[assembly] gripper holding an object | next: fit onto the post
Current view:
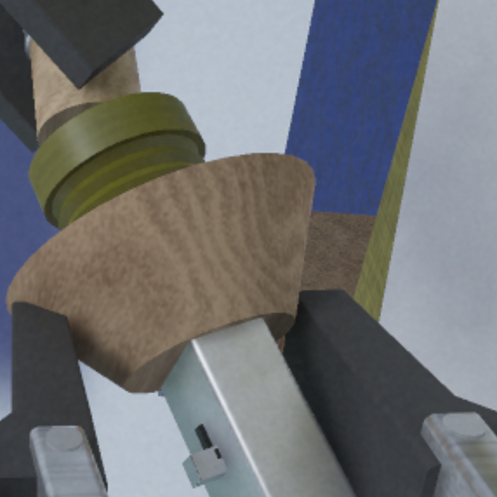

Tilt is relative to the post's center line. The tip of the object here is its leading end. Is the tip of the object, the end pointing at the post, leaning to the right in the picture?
No
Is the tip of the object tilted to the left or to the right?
The tip is tilted to the left.
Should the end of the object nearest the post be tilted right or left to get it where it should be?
right
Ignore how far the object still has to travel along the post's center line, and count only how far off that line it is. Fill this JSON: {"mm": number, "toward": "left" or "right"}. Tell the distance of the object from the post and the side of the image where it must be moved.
{"mm": 2.6, "toward": "left"}
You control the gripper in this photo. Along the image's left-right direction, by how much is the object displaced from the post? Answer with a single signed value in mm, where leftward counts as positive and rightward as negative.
-2.6 mm
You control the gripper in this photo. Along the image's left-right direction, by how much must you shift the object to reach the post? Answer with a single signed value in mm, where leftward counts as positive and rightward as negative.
+2.6 mm
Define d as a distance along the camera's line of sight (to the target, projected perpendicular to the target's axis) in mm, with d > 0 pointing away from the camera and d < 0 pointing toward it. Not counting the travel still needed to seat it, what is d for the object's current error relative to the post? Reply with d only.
-9.8
